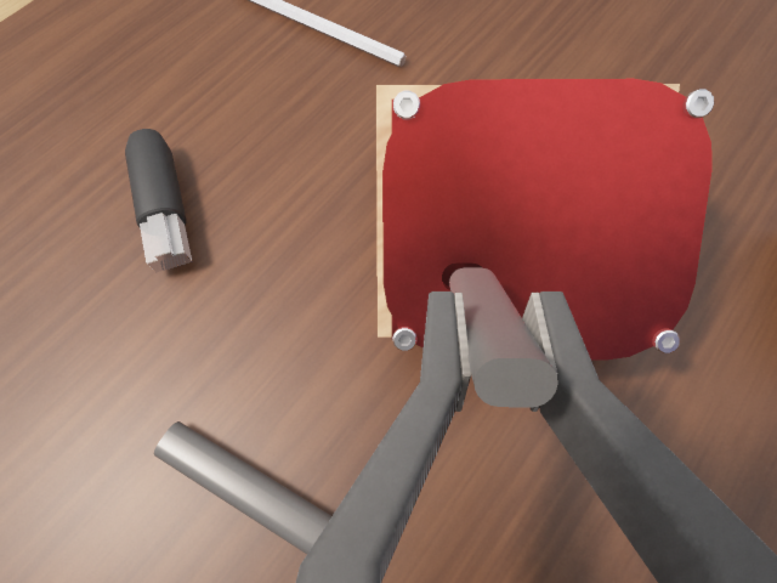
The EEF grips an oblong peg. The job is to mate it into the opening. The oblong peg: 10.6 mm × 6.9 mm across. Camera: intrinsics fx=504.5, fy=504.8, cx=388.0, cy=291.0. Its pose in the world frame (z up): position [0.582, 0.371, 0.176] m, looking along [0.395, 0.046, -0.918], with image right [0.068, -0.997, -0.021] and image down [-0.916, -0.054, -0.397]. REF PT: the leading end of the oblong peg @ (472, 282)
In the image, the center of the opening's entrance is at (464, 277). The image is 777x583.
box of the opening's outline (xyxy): [442, 263, 486, 291]
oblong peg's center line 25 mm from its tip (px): (487, 317)
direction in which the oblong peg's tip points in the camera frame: [0.05, -0.27, 0.96]
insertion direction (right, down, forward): [0.03, -0.24, 0.97]
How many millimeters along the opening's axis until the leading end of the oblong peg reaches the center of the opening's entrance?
Hard to tell from nearly end-on: roughly 4 to 17 mm. A side view would help.
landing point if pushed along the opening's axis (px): (467, 274)
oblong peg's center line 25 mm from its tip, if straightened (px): (492, 313)
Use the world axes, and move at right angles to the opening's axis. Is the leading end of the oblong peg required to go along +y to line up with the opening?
yes
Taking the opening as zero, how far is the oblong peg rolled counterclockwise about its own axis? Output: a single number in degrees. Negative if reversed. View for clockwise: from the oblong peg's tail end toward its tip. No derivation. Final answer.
0
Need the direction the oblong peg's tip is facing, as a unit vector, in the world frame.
[0.63, 0.00, -0.78]
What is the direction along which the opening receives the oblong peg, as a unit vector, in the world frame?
[0.60, 0.03, -0.80]
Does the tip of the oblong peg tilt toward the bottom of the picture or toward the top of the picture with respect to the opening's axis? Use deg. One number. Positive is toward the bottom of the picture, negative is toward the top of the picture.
-2
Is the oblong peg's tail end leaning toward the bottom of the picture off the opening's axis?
yes
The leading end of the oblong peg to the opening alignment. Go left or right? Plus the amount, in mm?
0.9 mm left
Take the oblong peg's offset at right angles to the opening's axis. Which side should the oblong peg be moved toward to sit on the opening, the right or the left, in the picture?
left
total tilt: 2°
